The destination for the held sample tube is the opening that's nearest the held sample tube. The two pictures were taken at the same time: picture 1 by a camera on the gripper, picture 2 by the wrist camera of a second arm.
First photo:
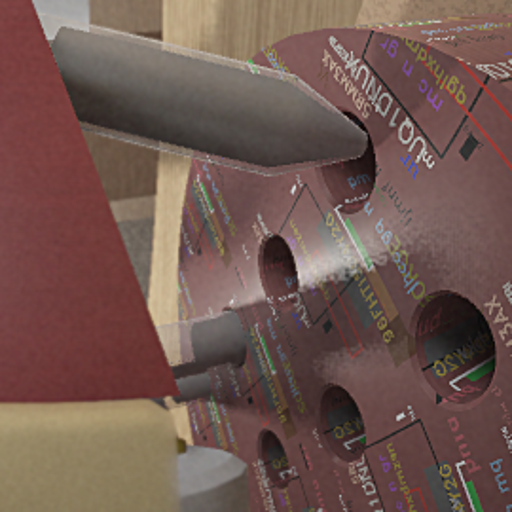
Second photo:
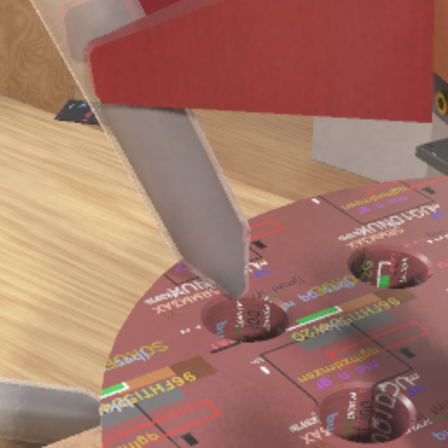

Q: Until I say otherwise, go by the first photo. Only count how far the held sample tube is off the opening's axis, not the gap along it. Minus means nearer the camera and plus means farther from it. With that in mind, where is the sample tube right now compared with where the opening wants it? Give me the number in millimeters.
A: -8.1 mm
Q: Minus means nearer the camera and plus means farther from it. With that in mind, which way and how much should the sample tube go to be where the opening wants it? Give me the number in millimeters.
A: +8.1 mm
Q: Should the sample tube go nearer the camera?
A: No
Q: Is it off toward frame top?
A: Yes
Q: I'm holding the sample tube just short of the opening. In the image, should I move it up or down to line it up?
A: down
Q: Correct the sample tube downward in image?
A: Yes
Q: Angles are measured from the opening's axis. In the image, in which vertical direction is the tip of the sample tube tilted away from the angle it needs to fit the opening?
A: Down
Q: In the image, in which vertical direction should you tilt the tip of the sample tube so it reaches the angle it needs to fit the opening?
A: Up
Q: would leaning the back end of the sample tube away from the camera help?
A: no
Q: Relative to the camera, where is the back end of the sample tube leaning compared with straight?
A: Away from the camera
